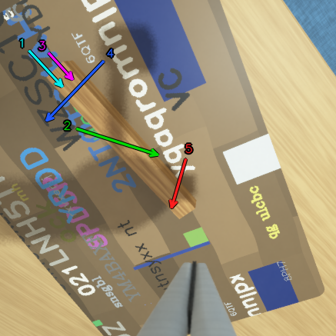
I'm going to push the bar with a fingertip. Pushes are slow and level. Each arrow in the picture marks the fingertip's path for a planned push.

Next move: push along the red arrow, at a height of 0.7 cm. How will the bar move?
It slides, and turns clockwise by about 15° (seen from above).
